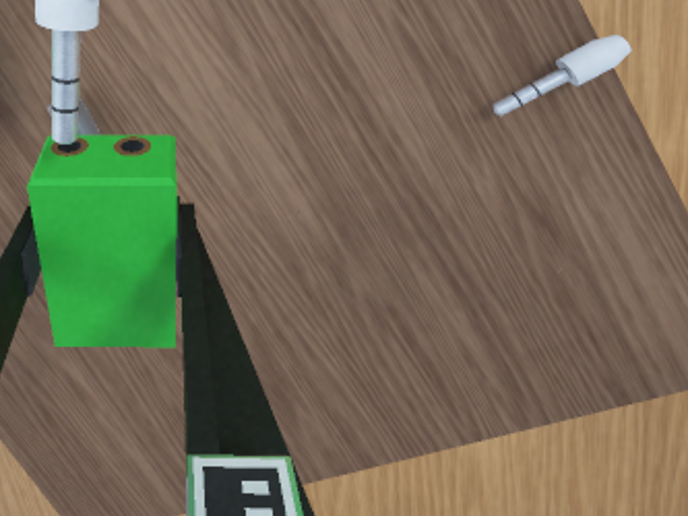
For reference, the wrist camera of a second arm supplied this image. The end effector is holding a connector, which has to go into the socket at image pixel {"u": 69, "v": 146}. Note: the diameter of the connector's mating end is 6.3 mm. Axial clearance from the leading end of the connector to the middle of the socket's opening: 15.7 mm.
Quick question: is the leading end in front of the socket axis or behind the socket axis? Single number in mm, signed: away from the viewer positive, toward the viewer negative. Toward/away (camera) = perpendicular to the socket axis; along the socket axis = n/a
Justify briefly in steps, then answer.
Leading end at (64, 140), socket at (69, 146)
Gap along the axis ≈ 15.7 mm
Pushed straight in, it lands at (70, 191)
Its miss has a component of 44.9 px toward the viewer
Scale that way ≈ 1.92 px/mm
Offset = 44.9 / 1.92 = 23.4 mm
=> -23.4
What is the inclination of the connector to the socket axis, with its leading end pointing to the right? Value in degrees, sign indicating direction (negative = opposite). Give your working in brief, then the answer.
Leading end at (64, 140)
30 mm back along its center line: (67, 21)
If it were straight, that would be at (50, 21)
The difference has a component of 16.9 px to the right
At about 4.66 px/mm, that's 16.9 / 4.66 = 3.6 mm
Its tail end leans asin(3.6 / 30) = 7° that way, so its leading end points to the left
=> -7
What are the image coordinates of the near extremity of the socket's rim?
(70, 152)
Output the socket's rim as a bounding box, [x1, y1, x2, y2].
[57, 140, 81, 152]
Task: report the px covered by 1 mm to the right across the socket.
3.4
